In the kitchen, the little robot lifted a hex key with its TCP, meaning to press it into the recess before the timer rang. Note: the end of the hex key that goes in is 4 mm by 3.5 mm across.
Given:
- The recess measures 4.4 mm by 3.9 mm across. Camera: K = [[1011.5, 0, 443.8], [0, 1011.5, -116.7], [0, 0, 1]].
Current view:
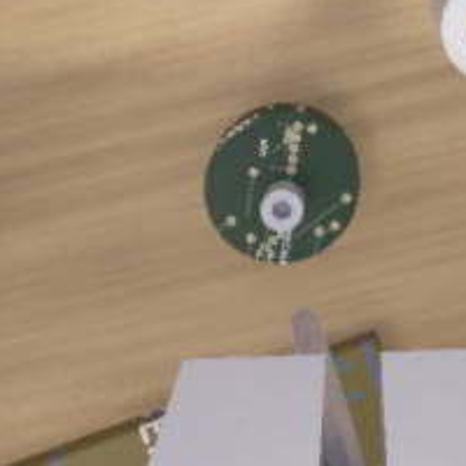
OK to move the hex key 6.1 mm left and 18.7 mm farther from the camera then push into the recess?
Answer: No. Tilt the hex key's rear end 11° left, pivoting on its tip. Twist it 8° clockwise, as seen from its rear end. Then make that move, and push it straight in.
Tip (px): [303, 323]
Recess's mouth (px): [281, 210]
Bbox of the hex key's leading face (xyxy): [289, 308, 317, 337]
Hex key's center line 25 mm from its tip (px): [338, 443]
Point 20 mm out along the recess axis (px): [274, 247]
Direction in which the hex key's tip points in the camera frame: [-0.27, -0.07, 0.96]
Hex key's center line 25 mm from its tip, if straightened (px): [290, 439]
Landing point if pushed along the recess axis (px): [324, 127]
